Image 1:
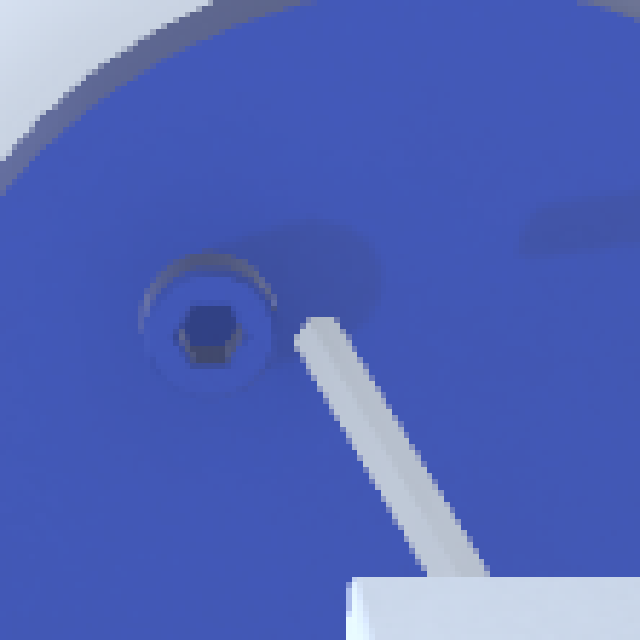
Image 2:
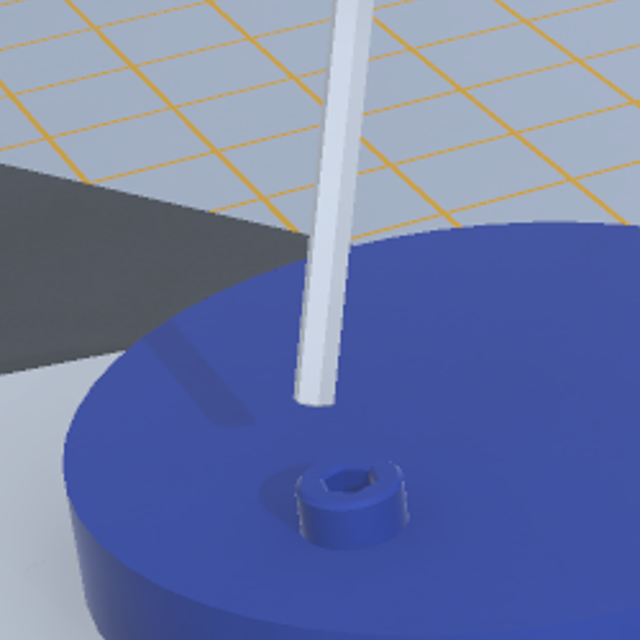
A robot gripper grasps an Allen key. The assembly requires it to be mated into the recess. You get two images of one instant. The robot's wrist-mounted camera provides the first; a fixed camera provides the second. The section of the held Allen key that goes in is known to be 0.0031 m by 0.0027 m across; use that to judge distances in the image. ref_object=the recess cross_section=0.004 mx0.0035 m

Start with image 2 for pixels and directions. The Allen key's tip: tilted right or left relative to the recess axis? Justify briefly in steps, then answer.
Tip at [313, 403]
20 mm back along its center line: [339, 138]
If it were straight, that would be at [281, 159]
The difference has a component of 60.9 px right
At about 13.81 px/mm, that's 60.9 / 13.81 = 4.4 mm
Its back end leans asin(4.4 / 20) = 13° that way, so its tip points left
Final answer: left

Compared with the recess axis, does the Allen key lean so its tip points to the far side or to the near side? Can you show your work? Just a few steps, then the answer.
If it were straight, the Allen key would be seen about 62° from end-on
It's seen about 79° from end-on
Its back end leans 79 - 62 = 17° to the far side, so its tip points to the near side
Final answer: near side

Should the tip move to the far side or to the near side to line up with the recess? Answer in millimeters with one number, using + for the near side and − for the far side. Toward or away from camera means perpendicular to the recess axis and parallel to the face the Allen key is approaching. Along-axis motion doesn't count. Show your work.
Image 2: tip at [313, 403], recess at [348, 478]
Image 1: tip at [318, 336], recess at [211, 335]
Let g be the gap along the axis, d the offset away from image 2's camera, and s the offset to the right in image 2
s ≈ -1.9 mm
In image 2 it looks 5.9 mm out along the axis: 0.87 g + 0.49 d = 5.9
In image 1 it looks 6.0 mm across the axis (right is positive): 0.95 d - 0.32 s = 6.0
Solving: g = 3.6 mm, d = 5.7 mm
Final answer: +5.7

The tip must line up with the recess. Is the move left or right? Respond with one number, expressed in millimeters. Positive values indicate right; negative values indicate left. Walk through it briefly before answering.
Tip at [313, 403], recess at [348, 478]
Gap along the axis ≈ 3.6 mm
Pushed straight in, it lands at [318, 444]
Its miss has a component of 25.4 px left
Scale that way ≈ 13.51 px/mm
Offset = 25.4 / 13.51 = 1.9 mm
Final answer: +1.9
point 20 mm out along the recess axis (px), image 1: [227, 438]
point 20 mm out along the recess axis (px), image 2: [317, 233]
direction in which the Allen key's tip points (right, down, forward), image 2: [-0.11, 0.98, 0.16]
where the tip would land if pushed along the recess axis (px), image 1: [313, 320]
